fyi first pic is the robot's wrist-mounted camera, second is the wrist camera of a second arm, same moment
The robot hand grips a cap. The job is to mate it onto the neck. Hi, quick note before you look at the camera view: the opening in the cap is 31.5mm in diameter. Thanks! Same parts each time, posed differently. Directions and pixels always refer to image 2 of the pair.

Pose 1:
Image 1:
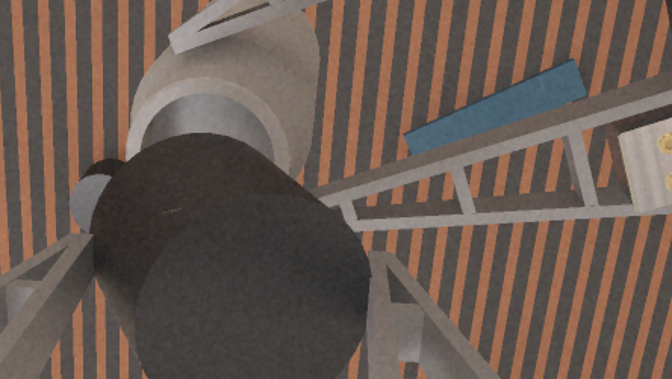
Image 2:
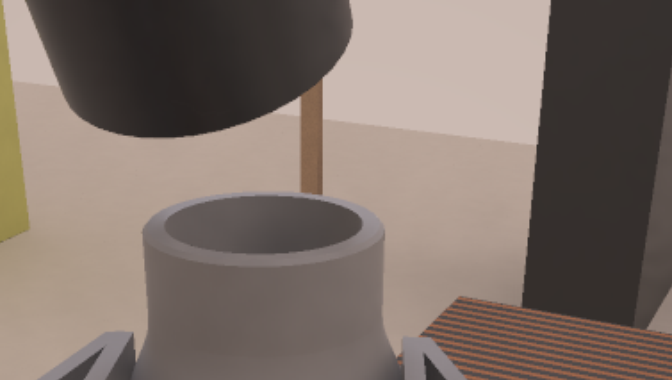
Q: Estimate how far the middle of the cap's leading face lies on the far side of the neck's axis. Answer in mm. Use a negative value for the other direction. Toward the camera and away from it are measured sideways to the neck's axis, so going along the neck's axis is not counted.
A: 3.1

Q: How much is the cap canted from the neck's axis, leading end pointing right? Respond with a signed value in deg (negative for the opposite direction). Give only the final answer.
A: 12.0
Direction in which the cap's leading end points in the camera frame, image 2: [0.18, 0.64, 0.75]
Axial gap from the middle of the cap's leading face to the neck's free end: 20.8 mm

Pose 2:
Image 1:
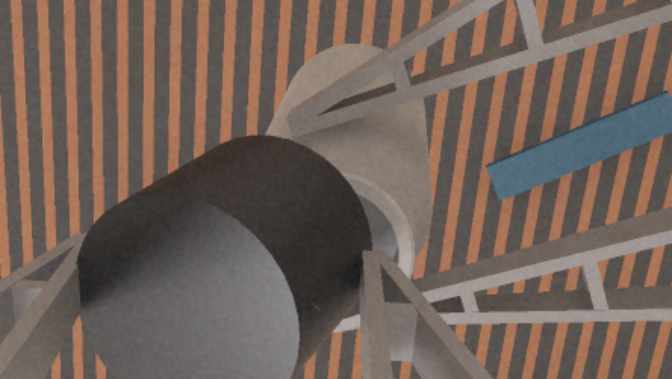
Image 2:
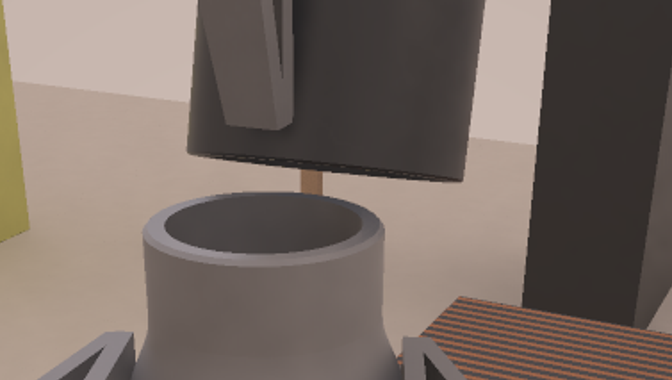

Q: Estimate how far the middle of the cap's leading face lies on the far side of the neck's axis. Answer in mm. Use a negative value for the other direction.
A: 6.4

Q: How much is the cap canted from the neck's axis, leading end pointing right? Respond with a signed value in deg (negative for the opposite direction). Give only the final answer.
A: -6.0
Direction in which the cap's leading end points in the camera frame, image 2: [-0.10, 0.98, 0.20]
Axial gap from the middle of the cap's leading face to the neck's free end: 5.2 mm

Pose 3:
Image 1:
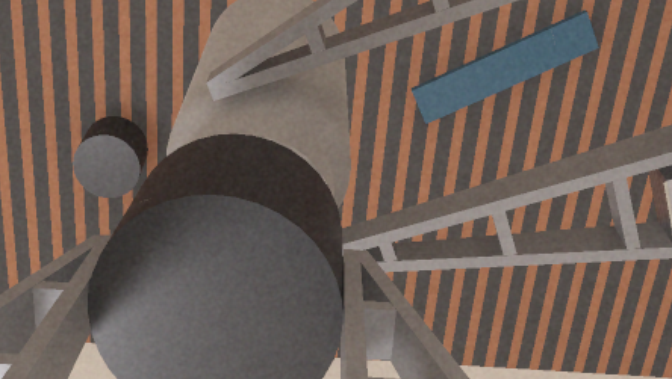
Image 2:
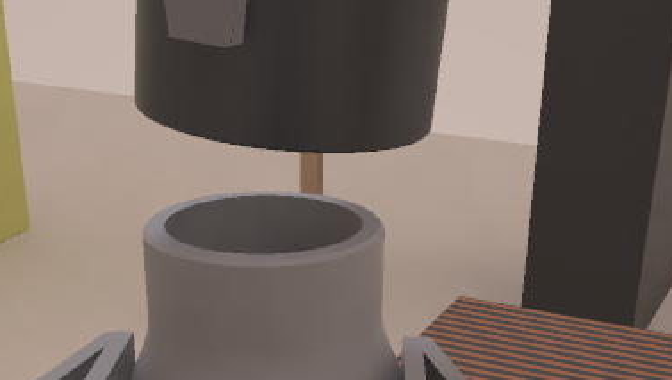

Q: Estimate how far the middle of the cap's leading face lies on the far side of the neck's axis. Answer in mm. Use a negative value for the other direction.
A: 0.3

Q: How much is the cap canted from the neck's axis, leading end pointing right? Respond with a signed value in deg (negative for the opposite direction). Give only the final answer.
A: -5.2
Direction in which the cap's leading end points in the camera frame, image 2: [-0.09, 0.88, 0.47]
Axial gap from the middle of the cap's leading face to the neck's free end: 13.6 mm

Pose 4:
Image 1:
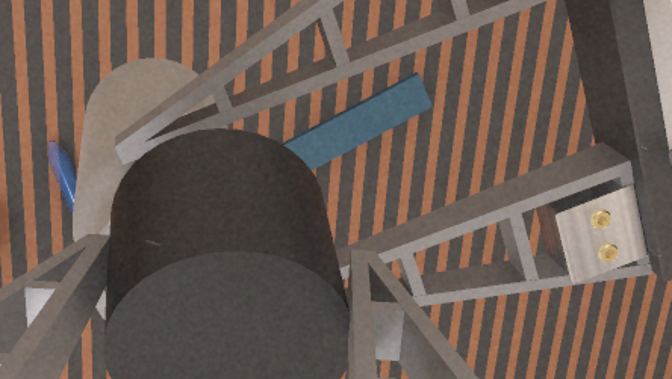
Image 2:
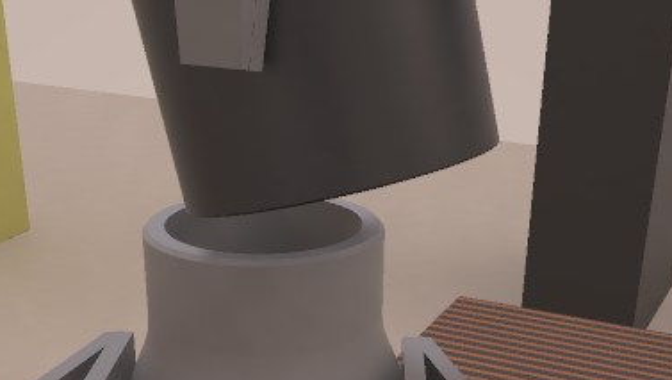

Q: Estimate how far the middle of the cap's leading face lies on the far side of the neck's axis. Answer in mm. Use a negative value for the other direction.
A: -12.8

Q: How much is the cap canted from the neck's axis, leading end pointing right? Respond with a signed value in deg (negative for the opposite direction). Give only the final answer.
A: 12.7
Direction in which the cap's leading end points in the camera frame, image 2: [0.22, 0.92, 0.31]
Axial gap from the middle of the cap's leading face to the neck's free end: 9.2 mm

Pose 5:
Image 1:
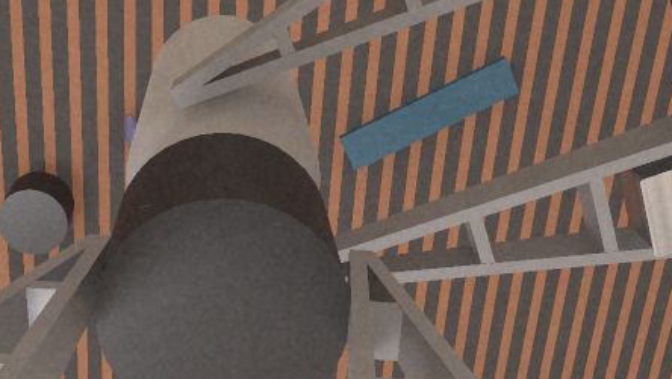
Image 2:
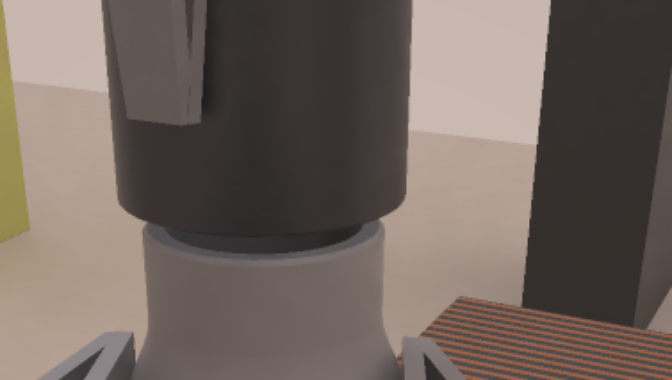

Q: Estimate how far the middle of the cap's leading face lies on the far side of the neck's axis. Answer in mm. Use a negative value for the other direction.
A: 0.2

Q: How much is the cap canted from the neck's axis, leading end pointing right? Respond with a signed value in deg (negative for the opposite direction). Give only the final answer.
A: 0.1
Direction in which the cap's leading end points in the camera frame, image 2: [0.00, 0.89, 0.45]
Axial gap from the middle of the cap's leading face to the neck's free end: 3.6 mm
